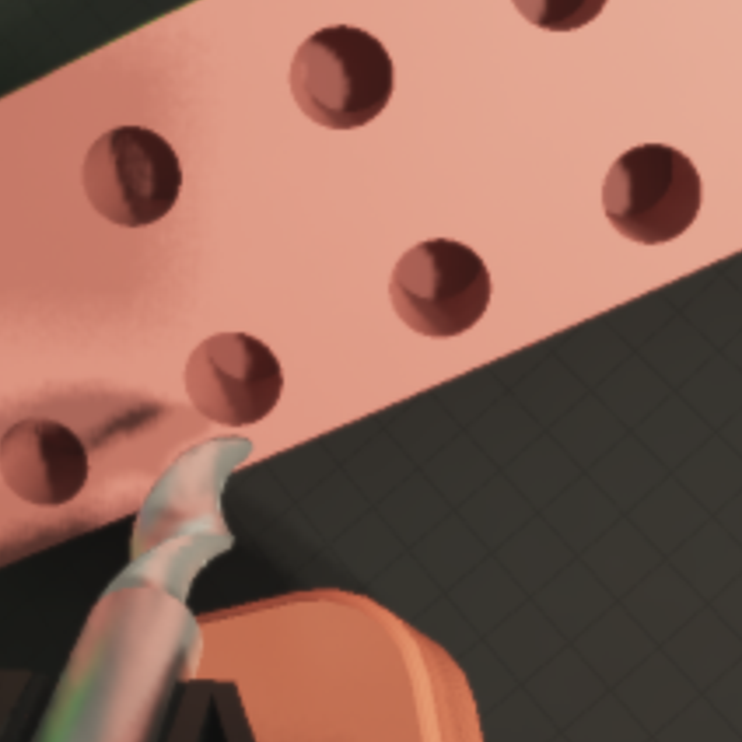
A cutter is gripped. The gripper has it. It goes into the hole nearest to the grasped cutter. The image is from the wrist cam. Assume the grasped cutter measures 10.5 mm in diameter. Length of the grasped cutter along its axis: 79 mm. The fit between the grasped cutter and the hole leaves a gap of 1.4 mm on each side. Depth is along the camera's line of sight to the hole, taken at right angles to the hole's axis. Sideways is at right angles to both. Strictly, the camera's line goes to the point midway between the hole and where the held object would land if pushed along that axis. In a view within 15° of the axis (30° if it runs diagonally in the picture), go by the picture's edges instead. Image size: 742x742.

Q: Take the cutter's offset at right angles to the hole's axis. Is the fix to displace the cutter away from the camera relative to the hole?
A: No
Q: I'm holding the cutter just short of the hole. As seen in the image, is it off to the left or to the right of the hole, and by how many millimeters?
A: To the right, 1 mm
